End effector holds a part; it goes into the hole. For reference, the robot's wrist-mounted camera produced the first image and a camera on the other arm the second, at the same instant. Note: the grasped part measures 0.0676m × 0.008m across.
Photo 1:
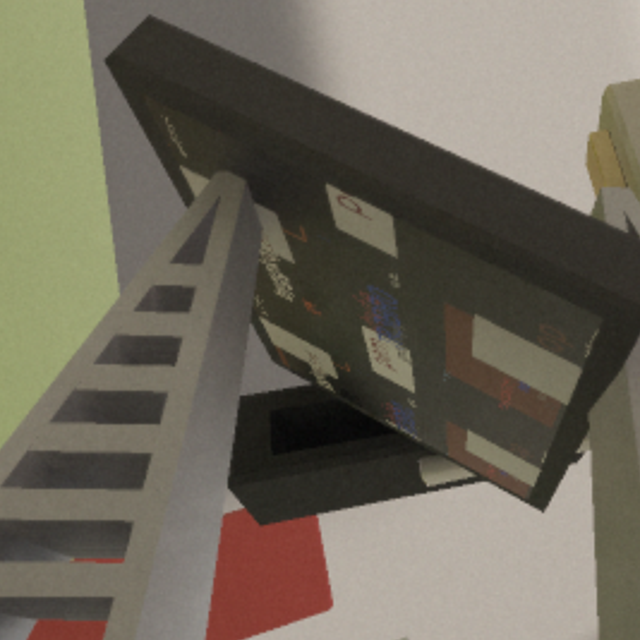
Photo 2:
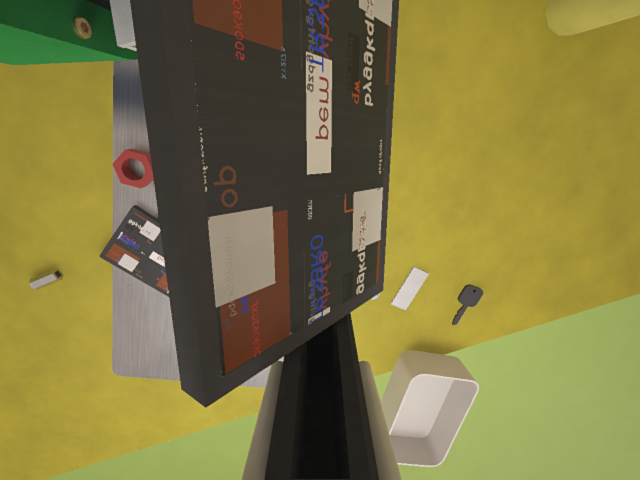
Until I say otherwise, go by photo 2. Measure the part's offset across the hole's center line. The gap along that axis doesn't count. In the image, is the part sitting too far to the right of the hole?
No
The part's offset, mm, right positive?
-2.9 mm
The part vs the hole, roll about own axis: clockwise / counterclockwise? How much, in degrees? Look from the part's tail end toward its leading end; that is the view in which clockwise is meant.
37.9° clockwise
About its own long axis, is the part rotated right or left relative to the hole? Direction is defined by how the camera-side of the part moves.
left
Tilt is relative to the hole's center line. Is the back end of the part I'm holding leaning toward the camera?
No.
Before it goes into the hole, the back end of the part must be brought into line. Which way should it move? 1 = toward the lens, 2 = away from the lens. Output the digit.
1
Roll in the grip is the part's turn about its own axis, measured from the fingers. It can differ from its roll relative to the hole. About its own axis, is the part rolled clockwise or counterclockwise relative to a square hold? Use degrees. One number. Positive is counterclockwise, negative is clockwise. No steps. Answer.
-26.8
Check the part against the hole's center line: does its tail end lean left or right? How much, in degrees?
0.0°
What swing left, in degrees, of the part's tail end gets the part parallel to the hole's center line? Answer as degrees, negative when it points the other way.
0.0
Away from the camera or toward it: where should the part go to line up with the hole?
Toward it
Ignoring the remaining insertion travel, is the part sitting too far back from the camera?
Yes.
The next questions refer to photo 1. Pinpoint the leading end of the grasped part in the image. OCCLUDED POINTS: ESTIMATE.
x=411, y=418
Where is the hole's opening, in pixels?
x=427, y=404
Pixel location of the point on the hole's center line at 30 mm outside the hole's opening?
x=431, y=361
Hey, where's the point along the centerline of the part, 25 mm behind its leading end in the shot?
x=406, y=385
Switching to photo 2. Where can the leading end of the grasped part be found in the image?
x=308, y=330
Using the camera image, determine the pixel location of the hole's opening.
x=319, y=347
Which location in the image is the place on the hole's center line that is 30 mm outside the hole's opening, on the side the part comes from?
x=320, y=234
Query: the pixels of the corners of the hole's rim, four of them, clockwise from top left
x=306, y=288, x=333, y=288, x=350, y=478, x=290, y=478
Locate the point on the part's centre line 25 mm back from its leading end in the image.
x=307, y=237
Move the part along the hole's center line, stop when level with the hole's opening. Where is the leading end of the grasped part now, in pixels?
x=308, y=338
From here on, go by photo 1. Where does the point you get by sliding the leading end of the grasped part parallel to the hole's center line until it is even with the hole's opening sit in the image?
x=411, y=421
